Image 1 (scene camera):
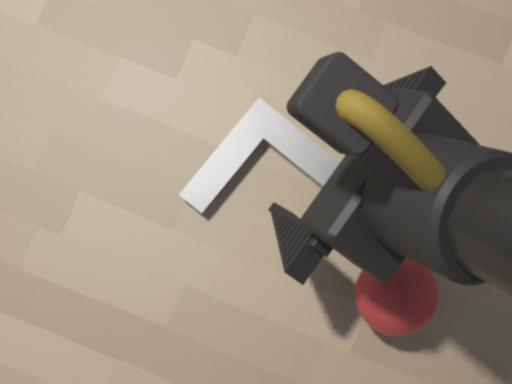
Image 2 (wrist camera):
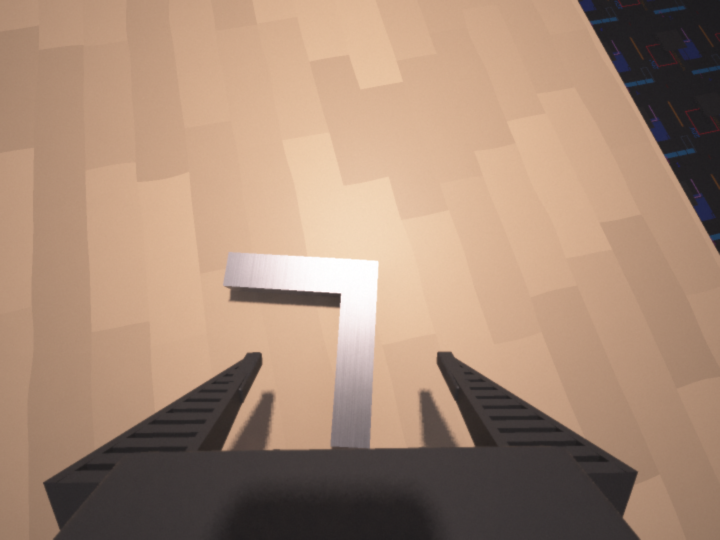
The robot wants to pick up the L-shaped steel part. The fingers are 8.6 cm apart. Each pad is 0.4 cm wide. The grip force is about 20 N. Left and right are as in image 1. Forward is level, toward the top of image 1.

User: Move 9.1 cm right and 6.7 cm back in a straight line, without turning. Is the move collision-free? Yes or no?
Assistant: No
